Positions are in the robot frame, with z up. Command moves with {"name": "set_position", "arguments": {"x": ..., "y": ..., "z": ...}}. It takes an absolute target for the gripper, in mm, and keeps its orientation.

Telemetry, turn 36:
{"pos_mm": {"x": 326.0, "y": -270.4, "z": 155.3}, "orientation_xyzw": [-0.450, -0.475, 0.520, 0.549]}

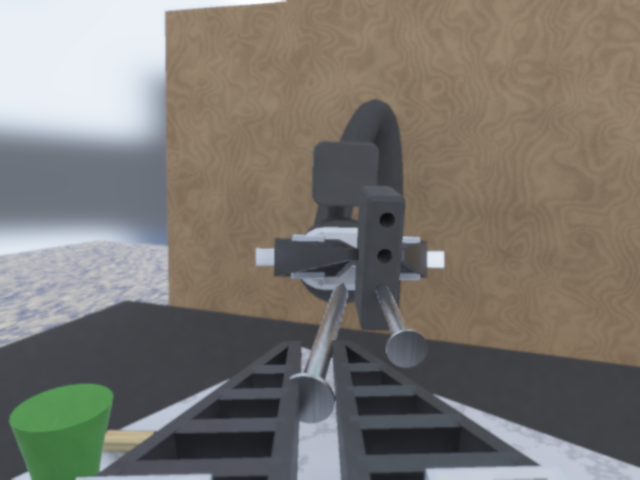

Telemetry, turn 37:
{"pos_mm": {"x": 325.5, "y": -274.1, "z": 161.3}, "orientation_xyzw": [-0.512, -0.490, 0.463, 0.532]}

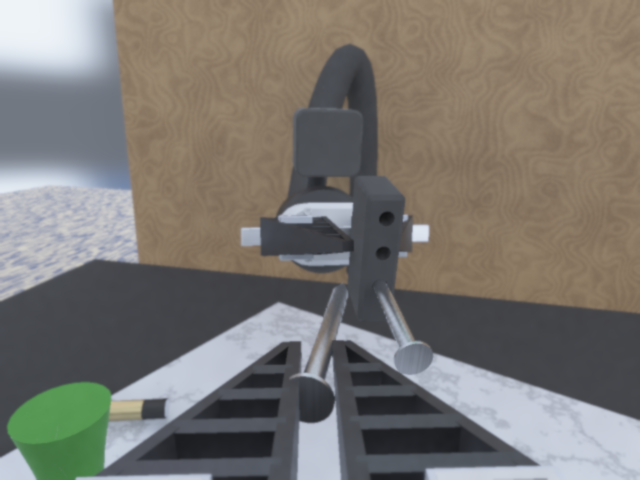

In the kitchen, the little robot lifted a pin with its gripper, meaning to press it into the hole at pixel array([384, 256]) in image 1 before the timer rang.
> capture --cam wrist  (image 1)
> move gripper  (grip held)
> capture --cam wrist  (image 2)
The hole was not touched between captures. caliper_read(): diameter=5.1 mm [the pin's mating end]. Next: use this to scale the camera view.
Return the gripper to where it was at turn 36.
{"name": "set_position", "arguments": {"x": 326.0, "y": -270.4, "z": 155.3}}
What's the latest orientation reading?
[-0.512, -0.490, 0.463, 0.532]
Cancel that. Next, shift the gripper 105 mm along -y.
{"name": "set_position", "arguments": {"x": 325.5, "y": -379.1, "z": 161.3}}
